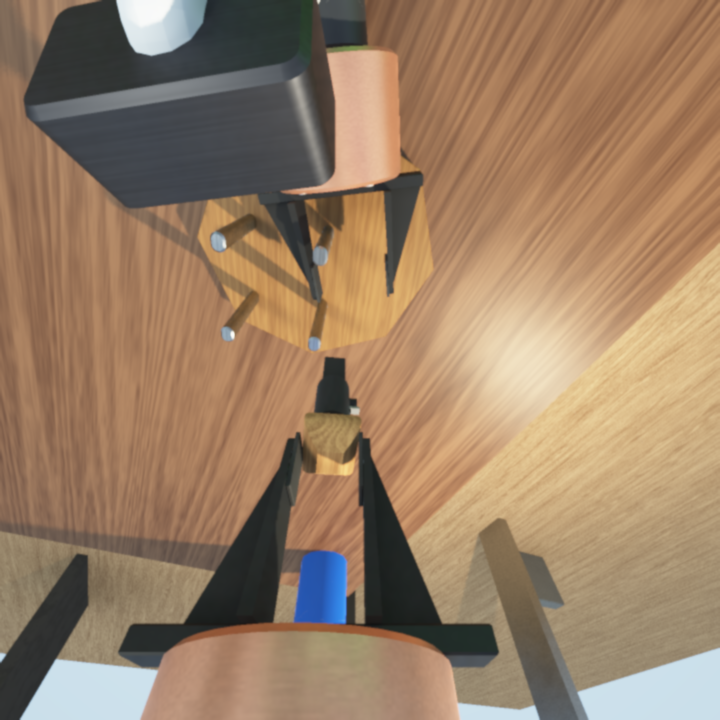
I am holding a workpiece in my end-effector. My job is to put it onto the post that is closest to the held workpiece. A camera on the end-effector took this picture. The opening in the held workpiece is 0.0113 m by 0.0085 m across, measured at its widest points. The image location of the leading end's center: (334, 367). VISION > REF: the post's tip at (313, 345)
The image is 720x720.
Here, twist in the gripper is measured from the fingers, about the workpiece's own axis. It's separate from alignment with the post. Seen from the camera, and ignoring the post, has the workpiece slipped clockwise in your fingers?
Yes
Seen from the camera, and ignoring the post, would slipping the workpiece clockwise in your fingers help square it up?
No
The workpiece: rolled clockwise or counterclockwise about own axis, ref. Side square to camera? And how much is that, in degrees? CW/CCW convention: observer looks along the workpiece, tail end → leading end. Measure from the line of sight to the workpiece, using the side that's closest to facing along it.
3° clockwise
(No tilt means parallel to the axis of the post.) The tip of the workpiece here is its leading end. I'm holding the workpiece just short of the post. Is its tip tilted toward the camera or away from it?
Away from the camera.
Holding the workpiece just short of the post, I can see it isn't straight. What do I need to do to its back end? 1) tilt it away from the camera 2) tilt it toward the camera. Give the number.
1
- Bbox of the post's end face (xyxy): [309, 339, 318, 350]
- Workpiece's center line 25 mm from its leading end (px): (332, 393)
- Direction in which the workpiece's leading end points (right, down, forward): [-0.04, -0.52, 0.86]
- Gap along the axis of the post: 2.4 cm
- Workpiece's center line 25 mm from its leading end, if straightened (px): (331, 394)
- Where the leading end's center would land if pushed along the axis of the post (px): (336, 347)
